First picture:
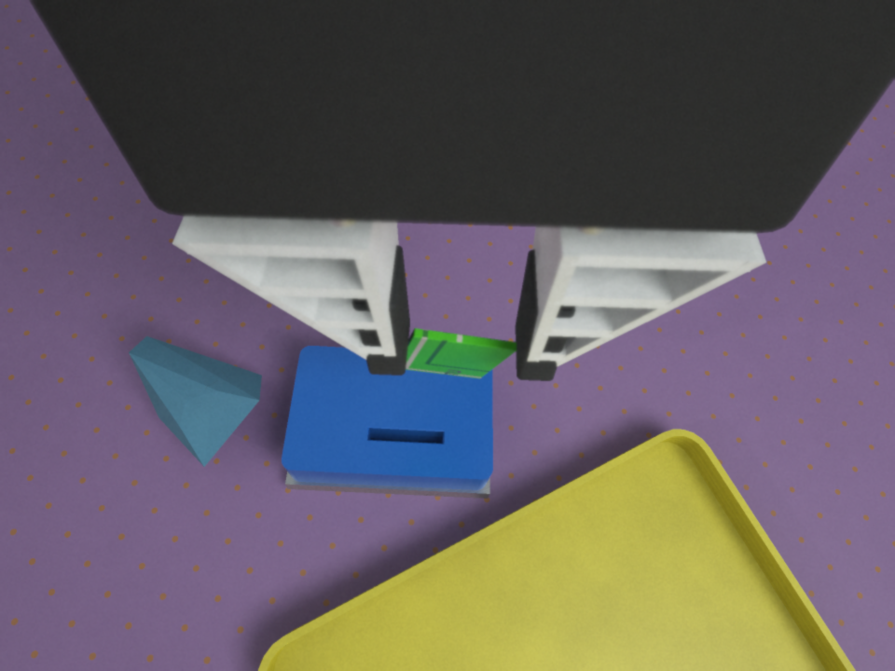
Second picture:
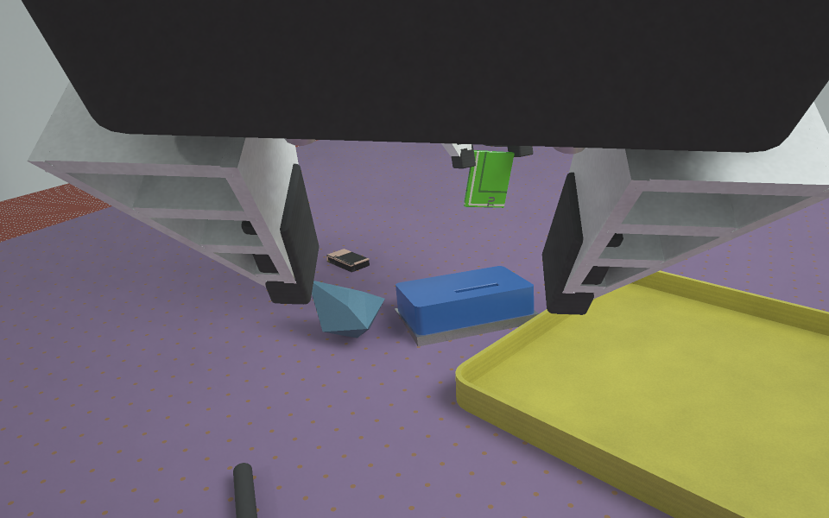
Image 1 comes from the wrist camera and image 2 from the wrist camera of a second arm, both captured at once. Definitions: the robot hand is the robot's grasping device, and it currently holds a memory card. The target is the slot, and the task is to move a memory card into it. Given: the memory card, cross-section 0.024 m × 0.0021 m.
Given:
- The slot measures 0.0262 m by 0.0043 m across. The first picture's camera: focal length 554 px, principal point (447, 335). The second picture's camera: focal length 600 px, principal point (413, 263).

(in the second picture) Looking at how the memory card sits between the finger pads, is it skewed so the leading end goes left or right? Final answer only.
left

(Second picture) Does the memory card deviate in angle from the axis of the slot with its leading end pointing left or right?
left

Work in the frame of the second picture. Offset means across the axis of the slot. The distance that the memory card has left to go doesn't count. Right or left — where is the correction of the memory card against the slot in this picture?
Left

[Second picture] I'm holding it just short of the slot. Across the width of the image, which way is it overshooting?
To the right.

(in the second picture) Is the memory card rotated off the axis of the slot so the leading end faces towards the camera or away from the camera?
away

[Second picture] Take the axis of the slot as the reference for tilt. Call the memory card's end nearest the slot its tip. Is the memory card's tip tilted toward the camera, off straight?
No.

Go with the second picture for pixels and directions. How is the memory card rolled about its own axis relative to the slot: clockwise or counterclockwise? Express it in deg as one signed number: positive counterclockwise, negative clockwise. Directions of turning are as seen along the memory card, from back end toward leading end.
-1

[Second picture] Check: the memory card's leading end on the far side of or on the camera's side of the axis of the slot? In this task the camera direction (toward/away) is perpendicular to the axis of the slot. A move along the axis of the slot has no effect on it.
far side

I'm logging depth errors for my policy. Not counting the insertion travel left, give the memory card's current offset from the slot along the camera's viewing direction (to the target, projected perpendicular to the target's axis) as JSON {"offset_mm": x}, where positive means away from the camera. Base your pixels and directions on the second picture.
{"offset_mm": 7.8}
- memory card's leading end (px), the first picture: (438, 370)
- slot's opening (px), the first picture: (405, 435)
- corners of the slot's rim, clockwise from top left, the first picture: (368, 427), (443, 431), (443, 443), (367, 439)
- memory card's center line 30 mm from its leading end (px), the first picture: (464, 341)
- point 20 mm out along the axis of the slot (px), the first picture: (406, 416)
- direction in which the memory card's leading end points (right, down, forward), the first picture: [-0.21, 0.28, 0.94]
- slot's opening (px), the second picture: (476, 287)
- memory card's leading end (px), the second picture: (483, 206)
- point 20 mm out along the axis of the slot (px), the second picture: (475, 254)
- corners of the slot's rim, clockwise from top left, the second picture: (454, 290), (496, 283), (499, 285), (456, 292)
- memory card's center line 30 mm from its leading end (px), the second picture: (493, 155)
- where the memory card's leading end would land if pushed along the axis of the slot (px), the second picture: (487, 282)
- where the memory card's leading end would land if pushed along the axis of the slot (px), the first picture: (431, 423)
